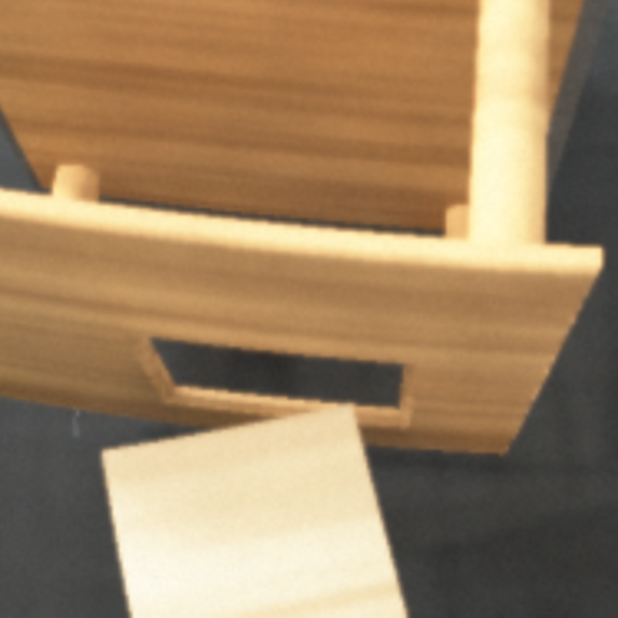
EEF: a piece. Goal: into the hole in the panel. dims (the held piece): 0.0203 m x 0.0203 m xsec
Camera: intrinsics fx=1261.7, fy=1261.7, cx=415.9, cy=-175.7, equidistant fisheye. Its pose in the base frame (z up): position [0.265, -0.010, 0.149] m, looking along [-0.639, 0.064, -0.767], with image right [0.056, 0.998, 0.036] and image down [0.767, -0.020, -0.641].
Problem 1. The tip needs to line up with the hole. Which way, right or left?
right

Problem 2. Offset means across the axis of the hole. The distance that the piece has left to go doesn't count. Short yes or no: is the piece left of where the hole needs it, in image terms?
Yes

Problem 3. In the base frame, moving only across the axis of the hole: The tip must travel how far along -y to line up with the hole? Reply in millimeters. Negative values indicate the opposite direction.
-2

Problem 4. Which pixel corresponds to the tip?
[242, 452]

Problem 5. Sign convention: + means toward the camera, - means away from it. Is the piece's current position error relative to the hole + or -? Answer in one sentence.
The error is -.

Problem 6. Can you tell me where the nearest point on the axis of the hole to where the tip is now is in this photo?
[269, 452]

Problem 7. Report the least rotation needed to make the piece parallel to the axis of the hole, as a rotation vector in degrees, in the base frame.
[0, 0, -18]

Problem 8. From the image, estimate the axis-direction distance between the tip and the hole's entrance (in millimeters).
6 mm

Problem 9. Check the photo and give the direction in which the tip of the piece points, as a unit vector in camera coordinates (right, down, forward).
[-0.25, -0.75, 0.61]

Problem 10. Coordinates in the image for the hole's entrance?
[277, 387]

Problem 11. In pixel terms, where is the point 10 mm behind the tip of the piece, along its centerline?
[266, 561]

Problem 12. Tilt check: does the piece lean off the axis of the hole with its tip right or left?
left

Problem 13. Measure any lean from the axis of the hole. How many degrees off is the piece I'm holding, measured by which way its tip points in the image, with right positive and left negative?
-18°

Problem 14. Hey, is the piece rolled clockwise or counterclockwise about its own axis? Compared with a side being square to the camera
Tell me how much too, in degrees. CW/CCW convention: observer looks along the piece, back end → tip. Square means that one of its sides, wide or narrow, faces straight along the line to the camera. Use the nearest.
counterclockwise, 5°

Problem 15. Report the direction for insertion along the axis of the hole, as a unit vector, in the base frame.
[-0.99, 0.13, 0.00]

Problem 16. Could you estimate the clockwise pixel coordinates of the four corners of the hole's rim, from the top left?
[136, 337], [404, 366], [398, 424], [172, 401]

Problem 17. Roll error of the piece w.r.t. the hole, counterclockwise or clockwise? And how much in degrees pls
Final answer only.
counterclockwise, 2°

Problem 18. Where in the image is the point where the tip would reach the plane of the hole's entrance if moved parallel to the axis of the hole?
[250, 388]
